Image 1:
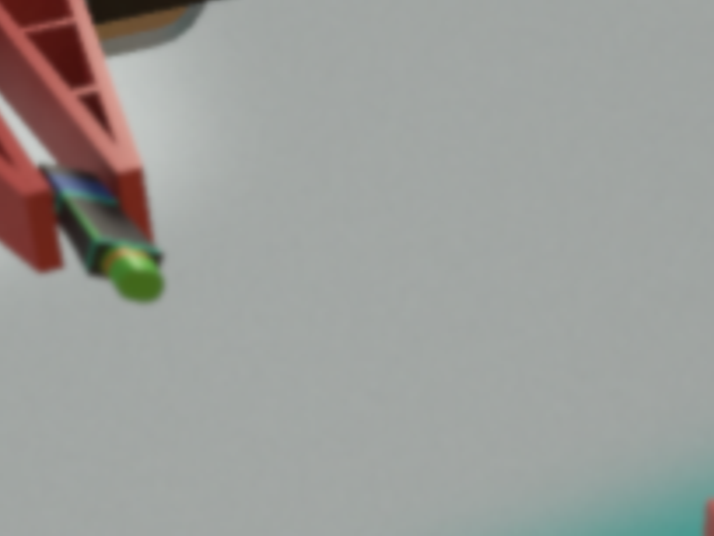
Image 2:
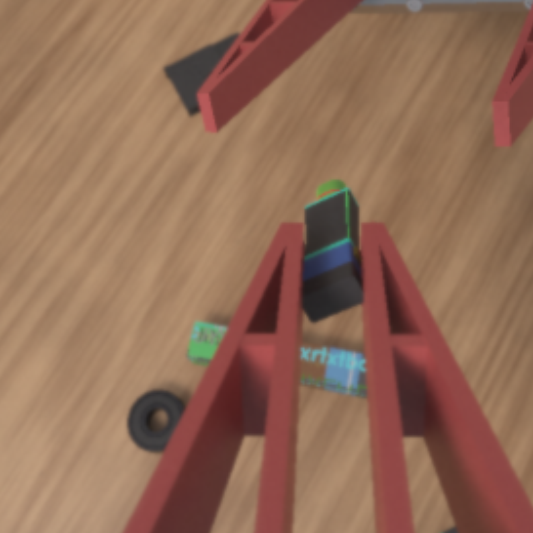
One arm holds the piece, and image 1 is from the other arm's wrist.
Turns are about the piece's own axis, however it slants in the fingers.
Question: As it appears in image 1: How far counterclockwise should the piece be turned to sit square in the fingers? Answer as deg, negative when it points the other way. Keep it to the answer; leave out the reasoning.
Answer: 26

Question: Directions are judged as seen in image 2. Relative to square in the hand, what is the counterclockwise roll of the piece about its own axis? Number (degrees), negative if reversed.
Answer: 26

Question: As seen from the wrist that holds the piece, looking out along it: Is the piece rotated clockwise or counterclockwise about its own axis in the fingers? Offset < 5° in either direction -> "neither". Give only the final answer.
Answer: counterclockwise

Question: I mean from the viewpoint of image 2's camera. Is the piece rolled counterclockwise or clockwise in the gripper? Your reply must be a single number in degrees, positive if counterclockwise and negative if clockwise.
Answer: 26
